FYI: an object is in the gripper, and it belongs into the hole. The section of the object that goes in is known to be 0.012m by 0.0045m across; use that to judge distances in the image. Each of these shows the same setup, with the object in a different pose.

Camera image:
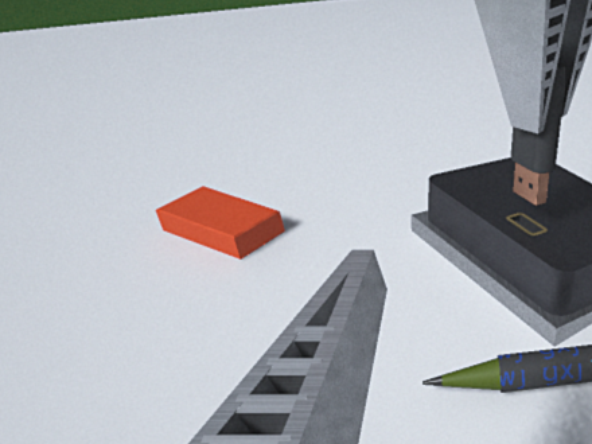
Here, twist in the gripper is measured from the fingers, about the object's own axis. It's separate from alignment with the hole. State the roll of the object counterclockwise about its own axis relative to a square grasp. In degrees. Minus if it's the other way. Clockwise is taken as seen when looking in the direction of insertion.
-20
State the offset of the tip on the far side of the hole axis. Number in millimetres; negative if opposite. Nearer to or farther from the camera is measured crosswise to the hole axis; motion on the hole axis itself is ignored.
0
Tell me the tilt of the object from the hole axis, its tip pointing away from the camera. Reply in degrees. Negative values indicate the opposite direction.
0
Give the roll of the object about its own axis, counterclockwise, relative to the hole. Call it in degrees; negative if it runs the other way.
0
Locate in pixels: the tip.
[529, 197]
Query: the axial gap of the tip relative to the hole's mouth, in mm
10 mm

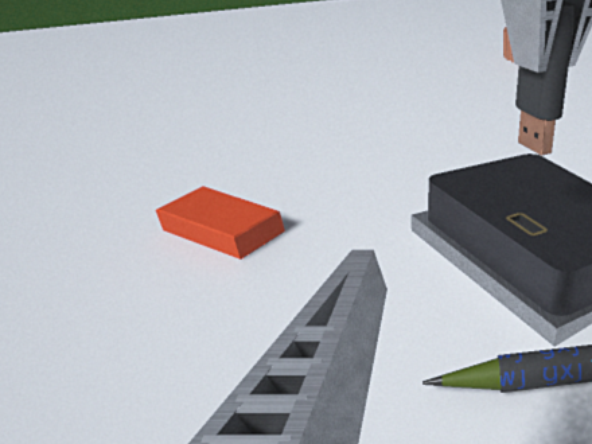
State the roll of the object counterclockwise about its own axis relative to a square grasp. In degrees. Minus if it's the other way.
-7
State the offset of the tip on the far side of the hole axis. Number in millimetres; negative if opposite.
0
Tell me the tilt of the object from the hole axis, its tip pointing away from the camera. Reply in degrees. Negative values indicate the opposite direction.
0
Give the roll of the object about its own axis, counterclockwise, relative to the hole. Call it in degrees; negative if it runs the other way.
0
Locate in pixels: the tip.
[534, 148]
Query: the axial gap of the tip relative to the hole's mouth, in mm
28 mm

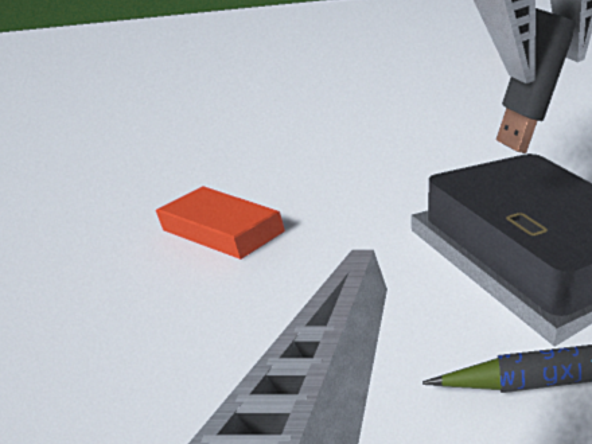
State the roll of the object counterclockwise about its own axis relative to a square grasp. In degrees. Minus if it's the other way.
2
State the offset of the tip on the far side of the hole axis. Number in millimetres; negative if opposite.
13
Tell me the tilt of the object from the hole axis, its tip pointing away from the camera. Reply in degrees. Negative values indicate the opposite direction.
-13
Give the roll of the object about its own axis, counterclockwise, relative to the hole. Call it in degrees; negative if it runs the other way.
0
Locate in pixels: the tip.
[510, 147]
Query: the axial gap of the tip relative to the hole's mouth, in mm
22 mm

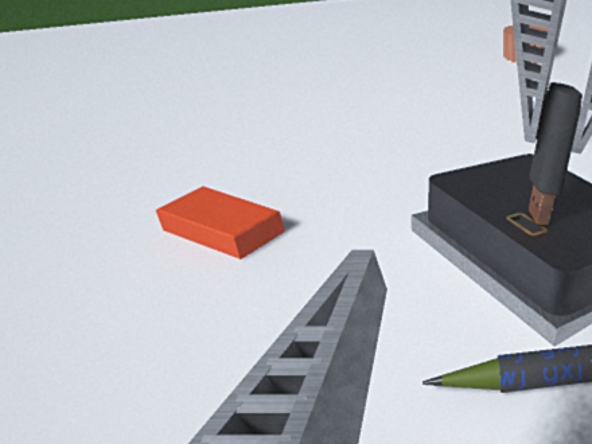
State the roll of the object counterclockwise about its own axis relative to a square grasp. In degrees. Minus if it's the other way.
20
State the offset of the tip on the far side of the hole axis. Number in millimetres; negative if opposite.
4
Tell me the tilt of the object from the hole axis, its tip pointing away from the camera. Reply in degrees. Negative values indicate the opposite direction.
-5
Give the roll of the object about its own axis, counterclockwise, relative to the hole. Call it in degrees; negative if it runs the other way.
-27
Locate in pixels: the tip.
[538, 217]
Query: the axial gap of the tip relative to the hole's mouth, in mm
1 mm

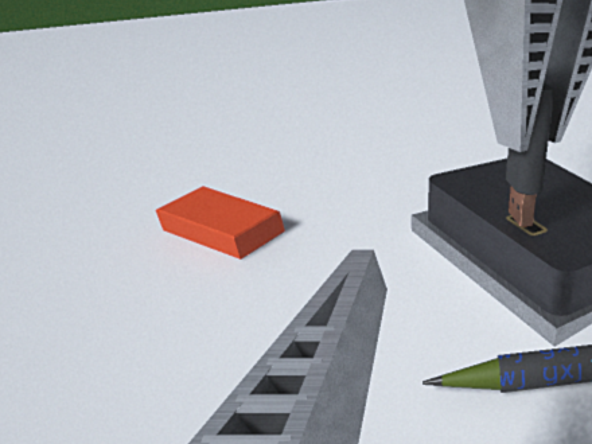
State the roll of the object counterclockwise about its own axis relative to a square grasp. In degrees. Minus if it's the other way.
-28
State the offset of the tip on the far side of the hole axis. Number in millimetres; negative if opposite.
-2
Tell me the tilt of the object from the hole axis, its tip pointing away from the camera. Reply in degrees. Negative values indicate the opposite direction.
-4
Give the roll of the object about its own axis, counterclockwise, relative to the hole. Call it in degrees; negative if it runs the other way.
-20
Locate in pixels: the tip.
[520, 219]
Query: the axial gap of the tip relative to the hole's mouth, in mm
3 mm
